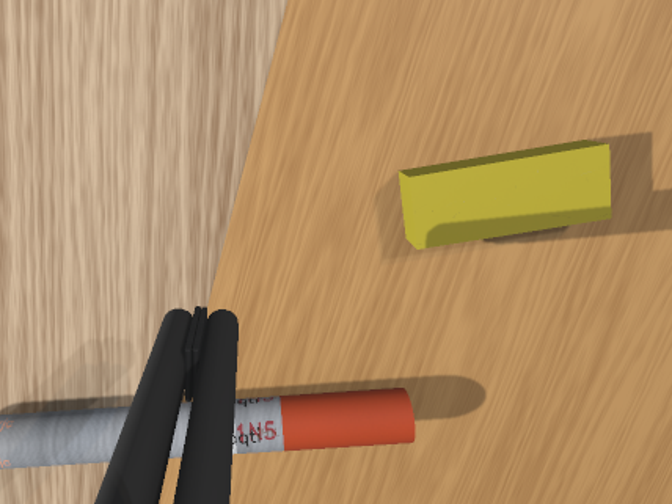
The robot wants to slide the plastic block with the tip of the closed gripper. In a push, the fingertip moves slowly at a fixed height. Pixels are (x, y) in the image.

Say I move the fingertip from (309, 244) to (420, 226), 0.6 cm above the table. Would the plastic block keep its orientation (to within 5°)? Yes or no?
Yes
